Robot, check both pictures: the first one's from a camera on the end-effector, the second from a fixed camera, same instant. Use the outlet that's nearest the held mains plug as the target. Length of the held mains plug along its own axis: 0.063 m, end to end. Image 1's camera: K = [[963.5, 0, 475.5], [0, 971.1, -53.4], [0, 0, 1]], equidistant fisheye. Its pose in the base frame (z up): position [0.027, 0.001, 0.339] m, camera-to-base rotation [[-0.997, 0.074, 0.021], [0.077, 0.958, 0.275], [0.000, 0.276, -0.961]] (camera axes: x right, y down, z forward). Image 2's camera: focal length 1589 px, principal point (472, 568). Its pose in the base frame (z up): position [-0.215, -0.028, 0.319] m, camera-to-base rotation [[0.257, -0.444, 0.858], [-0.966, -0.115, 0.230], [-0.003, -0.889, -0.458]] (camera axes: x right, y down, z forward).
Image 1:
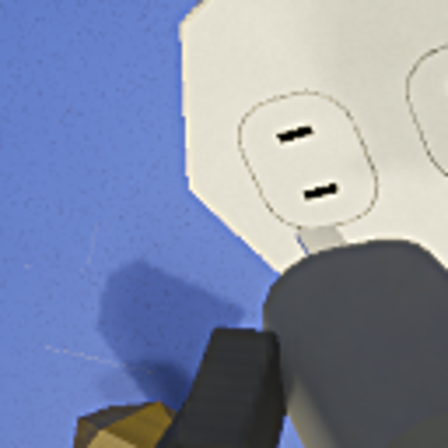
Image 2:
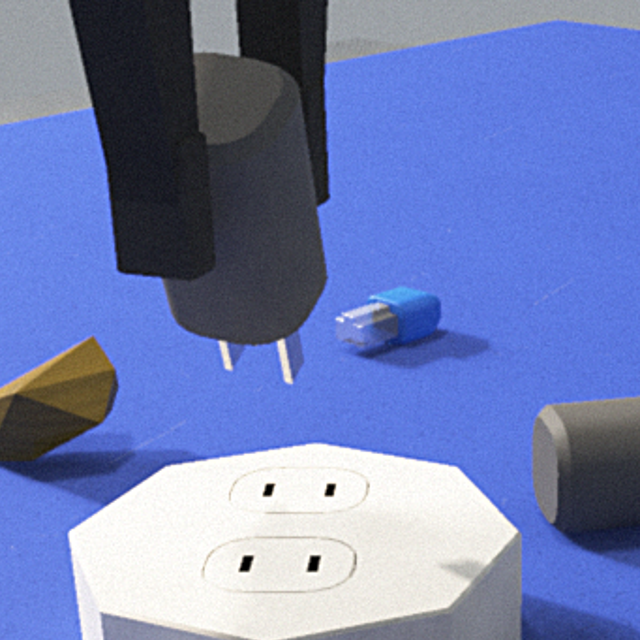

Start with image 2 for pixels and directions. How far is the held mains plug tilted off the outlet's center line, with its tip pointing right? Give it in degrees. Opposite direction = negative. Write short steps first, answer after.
Tip at (265, 366)
50 mm back along its center line: (222, 160)
If it were straight, that would be at (248, 104)
The difference has a component of 27.7 px left
At about 5.73 px/mm, that's 27.7 / 5.73 = 4.8 mm
Its rear end leans asin(4.8 / 50) = 6° that way, so its tip points right
So: 6
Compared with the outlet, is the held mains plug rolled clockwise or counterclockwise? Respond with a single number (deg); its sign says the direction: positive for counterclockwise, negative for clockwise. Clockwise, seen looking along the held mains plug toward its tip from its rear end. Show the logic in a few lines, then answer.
Across its tip, its midline runs from (232, 359) to (298, 373)
Matched to the outlet, that would run from (229, 367) to (301, 365)
So it's rolled about 19° clockwise
So: -19
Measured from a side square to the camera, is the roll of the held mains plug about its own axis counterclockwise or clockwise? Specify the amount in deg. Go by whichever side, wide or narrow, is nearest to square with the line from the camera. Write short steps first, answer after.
Across its tip, its midline runs from (232, 359) to (298, 373)
Square to the camera, that would run from (229, 373) to (301, 359)
So it's rolled about 32° clockwise
So: 32 deg clockwise
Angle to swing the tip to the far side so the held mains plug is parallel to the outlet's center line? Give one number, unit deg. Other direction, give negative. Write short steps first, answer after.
If it were straight, the held mains plug would be seen about 70° from end-on
It's seen about 45° from end-on
Its rear end leans 70 - 45 = 25° to the near side, so its tip points to the far side
So: -25
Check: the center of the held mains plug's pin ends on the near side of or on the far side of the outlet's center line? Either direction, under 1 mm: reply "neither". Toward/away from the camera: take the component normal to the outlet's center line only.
Near side
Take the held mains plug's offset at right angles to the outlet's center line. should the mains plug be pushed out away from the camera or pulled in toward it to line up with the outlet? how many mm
pushed out away from the camera, 3.8 mm
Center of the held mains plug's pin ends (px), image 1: (317, 265)
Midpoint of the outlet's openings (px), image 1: (308, 163)
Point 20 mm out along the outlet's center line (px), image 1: (289, 220)
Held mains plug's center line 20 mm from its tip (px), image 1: (357, 326)
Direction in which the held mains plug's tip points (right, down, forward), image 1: [-0.42, -0.15, 0.89]
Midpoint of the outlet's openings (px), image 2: (299, 489)
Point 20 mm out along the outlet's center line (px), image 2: (294, 398)
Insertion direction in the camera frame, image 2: [0.00, 0.89, 0.46]
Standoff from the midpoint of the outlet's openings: 28.5 mm
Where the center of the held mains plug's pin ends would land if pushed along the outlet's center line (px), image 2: (274, 498)
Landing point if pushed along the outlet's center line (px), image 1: (339, 178)
